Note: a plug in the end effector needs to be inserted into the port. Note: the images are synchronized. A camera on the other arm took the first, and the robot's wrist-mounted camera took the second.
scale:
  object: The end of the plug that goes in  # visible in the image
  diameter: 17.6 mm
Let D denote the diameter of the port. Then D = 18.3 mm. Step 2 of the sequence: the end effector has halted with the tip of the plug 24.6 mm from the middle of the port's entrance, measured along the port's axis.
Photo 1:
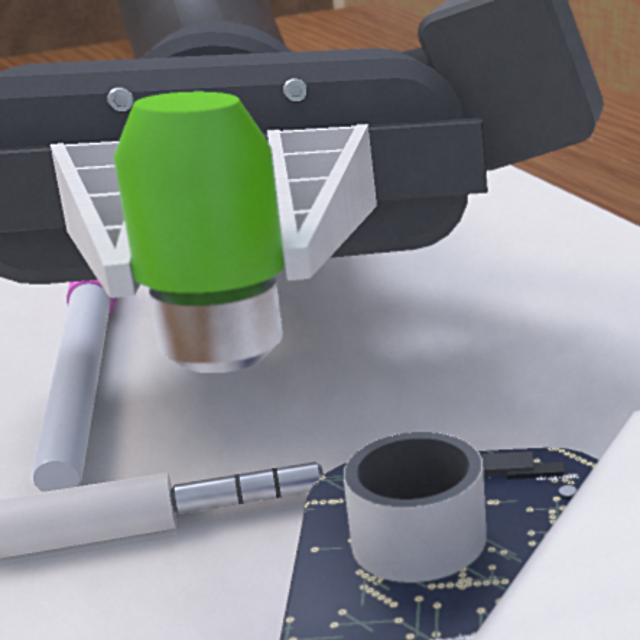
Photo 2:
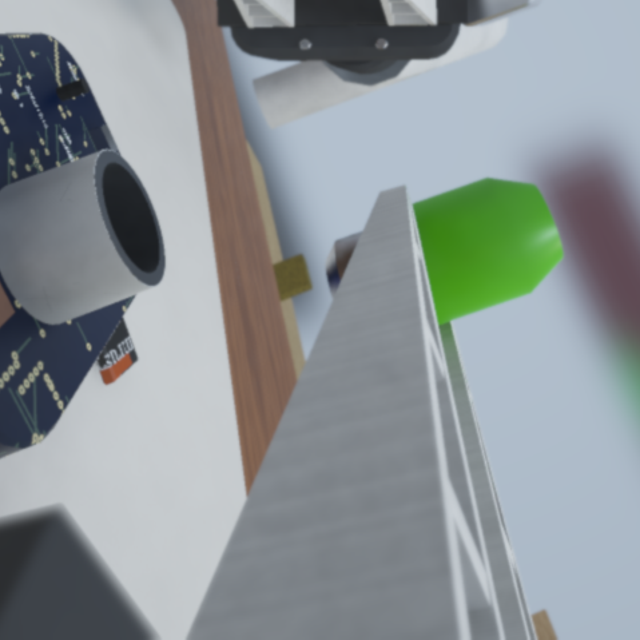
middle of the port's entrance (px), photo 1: (413, 467)
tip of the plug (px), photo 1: (223, 356)
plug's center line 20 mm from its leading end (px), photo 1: (205, 228)
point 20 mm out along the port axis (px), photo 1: (404, 363)
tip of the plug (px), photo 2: (338, 293)
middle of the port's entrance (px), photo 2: (132, 217)
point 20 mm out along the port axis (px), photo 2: (254, 171)
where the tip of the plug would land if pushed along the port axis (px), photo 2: (202, 347)
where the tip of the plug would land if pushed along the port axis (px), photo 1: (246, 491)
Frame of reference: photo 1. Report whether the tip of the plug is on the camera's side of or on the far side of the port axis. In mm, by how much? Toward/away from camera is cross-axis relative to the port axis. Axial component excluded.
0.1 mm to the camera's side
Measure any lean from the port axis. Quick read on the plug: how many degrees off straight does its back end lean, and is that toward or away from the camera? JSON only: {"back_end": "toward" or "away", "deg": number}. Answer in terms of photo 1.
{"back_end": "away", "deg": 5.9}
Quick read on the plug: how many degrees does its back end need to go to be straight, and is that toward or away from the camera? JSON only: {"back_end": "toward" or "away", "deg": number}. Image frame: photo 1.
{"back_end": "toward", "deg": 5.9}
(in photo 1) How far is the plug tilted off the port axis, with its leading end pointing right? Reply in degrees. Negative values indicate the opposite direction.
-0.9
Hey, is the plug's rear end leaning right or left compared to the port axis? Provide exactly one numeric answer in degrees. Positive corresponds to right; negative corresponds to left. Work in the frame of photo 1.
0.9
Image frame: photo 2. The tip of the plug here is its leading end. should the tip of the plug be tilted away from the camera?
no
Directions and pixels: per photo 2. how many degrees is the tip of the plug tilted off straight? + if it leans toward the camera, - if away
-5.7°
